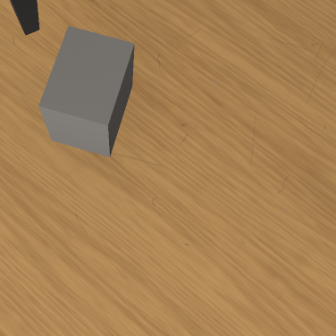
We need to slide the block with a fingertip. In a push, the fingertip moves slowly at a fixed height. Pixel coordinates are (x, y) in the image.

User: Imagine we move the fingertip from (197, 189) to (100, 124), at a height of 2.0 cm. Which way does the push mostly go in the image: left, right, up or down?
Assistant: left

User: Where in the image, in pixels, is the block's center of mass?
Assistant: (90, 95)

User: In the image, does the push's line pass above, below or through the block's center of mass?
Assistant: Below it

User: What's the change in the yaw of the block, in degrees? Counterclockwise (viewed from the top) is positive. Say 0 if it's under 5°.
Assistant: -21
